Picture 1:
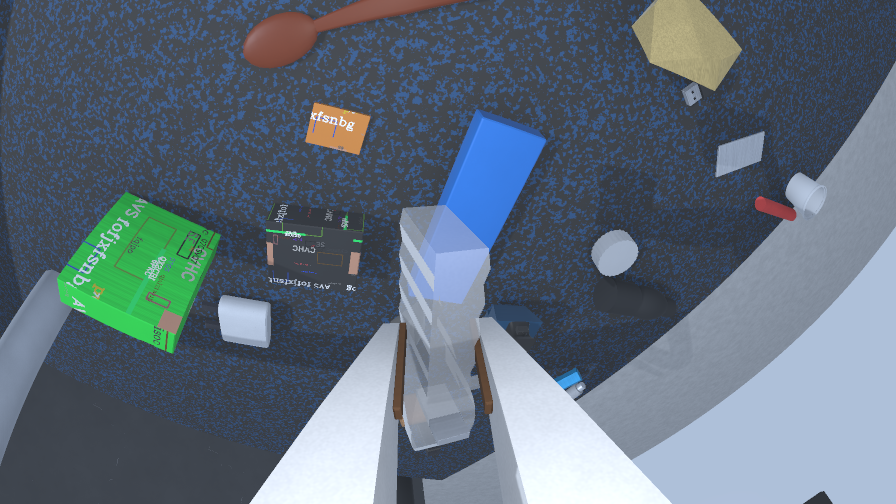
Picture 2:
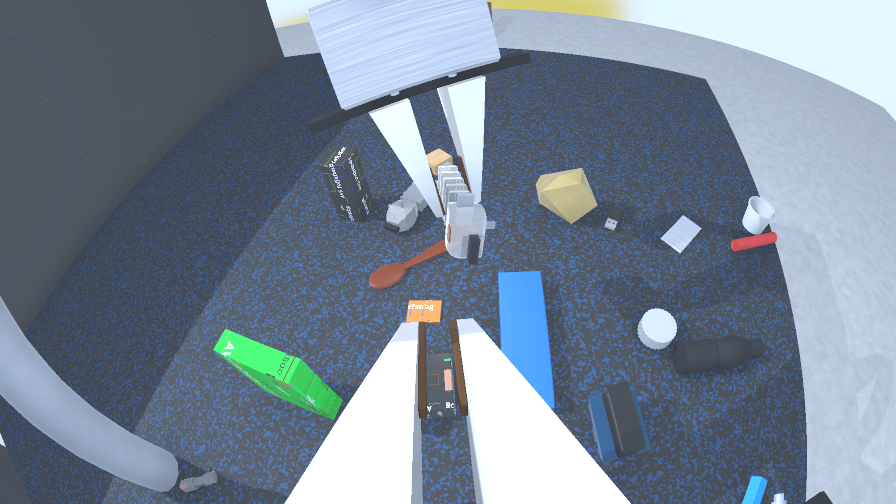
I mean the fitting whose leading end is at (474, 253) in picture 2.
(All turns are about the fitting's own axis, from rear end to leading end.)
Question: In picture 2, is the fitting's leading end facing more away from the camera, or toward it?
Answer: Toward

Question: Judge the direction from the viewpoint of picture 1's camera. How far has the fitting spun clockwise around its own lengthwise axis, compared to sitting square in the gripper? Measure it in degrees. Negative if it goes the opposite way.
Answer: -17

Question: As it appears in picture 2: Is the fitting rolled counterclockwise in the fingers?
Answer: No

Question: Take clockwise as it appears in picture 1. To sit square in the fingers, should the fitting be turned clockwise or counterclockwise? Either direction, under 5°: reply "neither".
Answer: Clockwise

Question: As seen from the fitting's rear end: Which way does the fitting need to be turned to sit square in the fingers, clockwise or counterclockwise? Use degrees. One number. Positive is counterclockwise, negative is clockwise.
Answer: -17

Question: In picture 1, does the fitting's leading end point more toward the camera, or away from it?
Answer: Away
